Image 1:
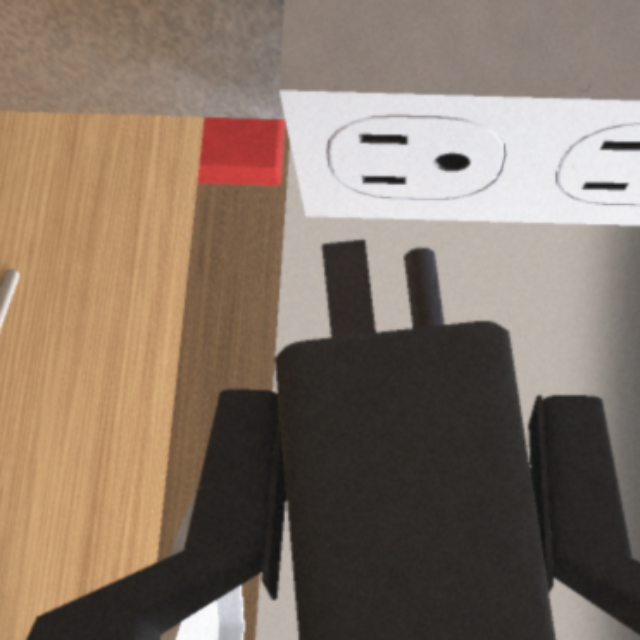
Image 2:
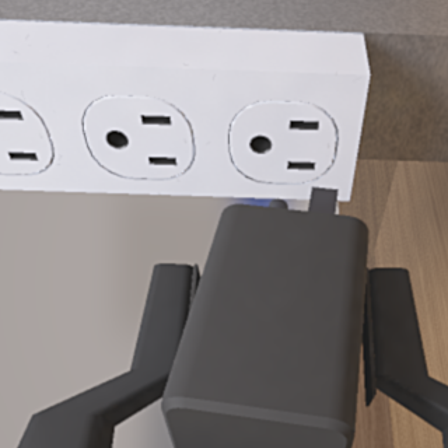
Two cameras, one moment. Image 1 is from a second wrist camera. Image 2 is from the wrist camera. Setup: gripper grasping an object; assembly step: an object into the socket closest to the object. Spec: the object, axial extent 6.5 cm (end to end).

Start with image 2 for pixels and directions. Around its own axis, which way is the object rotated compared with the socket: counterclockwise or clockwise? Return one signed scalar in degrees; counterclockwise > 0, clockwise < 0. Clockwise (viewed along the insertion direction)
1
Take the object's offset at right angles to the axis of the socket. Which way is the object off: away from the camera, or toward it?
away
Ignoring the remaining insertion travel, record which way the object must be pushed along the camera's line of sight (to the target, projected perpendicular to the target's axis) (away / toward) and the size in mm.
Toward, 4.7 mm
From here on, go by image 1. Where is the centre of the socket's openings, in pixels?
(415,161)
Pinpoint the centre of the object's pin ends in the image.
(380,256)
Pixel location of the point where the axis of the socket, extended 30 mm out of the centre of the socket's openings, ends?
(412,339)
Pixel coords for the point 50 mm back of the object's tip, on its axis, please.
(420,591)
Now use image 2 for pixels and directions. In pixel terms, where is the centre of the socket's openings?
(283,145)
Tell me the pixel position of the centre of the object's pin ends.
(302,206)
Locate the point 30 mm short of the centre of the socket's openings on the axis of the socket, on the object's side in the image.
(281,225)
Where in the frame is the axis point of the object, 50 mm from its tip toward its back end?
(270,382)
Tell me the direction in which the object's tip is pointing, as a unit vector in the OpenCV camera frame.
[0.15, -0.76, 0.64]
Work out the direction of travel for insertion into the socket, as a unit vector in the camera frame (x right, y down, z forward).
[0.01, -0.76, 0.65]
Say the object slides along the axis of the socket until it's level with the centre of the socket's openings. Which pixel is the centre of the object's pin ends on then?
(301,160)
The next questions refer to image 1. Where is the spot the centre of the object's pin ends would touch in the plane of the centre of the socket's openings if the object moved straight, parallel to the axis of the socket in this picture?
(383,145)
